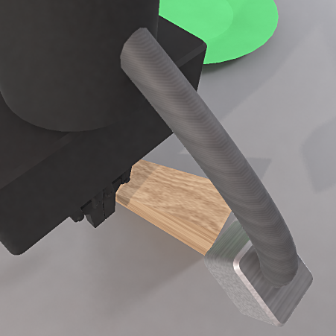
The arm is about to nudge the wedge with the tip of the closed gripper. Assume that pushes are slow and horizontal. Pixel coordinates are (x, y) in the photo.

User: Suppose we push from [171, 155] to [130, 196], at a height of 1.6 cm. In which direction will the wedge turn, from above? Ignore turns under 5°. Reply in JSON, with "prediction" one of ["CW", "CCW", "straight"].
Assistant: {"prediction": "CCW"}
